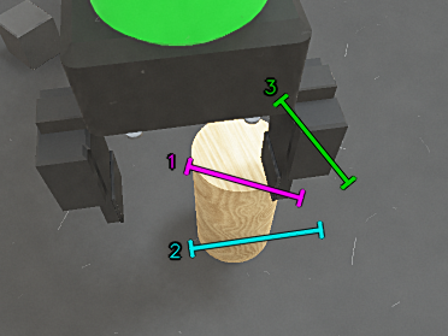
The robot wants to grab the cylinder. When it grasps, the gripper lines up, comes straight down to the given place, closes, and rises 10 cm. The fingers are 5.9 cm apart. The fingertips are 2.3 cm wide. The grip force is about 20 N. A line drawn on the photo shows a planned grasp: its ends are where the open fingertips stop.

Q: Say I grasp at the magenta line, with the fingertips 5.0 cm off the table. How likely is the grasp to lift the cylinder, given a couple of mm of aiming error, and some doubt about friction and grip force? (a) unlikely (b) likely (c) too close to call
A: b
